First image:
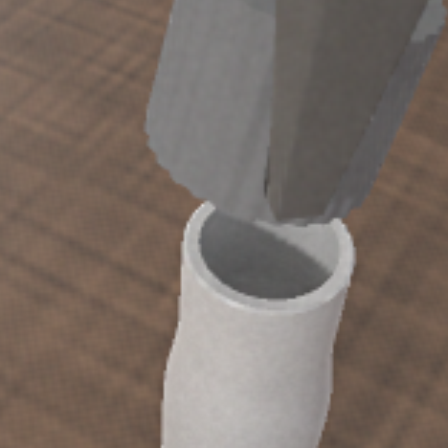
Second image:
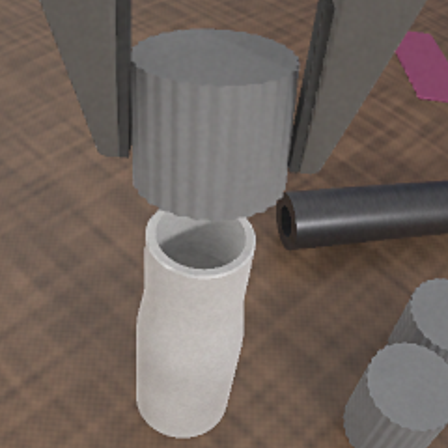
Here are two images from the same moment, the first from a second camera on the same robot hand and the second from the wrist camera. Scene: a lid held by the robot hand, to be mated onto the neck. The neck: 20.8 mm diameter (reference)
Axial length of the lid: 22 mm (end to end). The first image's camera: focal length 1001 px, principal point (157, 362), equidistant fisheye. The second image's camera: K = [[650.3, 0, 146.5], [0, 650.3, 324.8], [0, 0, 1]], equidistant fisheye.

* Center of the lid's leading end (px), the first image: (261, 144)
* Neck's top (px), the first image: (269, 244)
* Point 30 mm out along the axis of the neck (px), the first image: (298, 43)
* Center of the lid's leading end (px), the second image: (209, 177)
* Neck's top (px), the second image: (200, 234)
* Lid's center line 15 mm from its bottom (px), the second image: (213, 95)
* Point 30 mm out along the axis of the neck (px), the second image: (215, 103)
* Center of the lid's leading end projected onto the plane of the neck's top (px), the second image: (201, 245)
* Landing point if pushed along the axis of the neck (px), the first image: (248, 248)

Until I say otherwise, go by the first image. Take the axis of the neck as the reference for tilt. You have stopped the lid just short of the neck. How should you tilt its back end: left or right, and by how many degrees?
Left, 10°

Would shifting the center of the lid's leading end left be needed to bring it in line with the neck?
No

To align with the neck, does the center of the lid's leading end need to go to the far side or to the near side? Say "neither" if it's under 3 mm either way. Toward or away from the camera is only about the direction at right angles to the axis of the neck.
neither

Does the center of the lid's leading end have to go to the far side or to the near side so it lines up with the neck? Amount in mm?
Far side, 1.2 mm

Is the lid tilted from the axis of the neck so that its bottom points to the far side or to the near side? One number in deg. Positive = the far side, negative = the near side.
-6

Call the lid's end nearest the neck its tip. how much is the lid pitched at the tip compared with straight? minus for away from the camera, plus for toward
+6°
